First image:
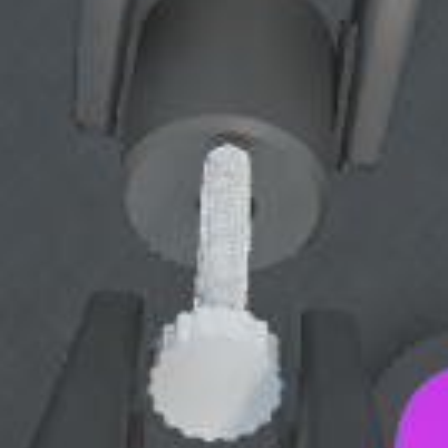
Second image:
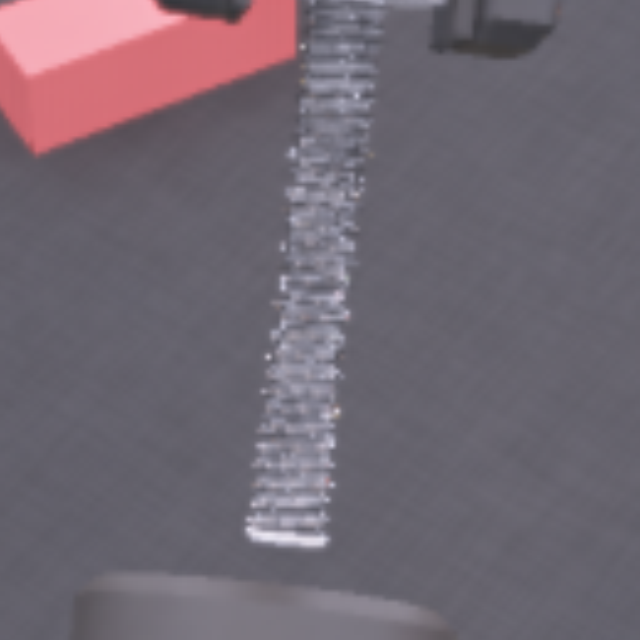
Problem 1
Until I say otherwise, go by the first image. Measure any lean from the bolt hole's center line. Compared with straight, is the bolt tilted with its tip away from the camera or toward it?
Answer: It's tilted with its tip away from the camera.

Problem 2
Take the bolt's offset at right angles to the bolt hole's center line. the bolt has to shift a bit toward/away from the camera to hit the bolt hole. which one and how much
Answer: away, 8.8 mm

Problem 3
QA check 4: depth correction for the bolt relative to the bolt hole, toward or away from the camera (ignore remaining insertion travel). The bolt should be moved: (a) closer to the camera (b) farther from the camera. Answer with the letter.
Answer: b
